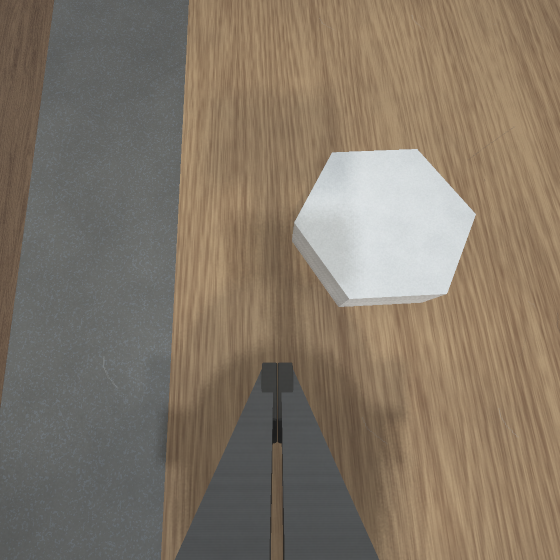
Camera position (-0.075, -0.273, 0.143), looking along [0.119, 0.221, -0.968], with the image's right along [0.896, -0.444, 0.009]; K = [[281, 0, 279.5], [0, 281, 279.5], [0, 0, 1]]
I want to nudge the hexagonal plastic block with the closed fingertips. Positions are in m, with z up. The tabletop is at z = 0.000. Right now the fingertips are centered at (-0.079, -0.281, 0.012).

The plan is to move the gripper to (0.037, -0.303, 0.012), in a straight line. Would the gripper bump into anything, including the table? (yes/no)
no

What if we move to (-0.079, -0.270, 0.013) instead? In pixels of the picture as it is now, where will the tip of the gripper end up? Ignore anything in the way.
(266, 350)

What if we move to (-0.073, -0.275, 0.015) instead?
(283, 354)
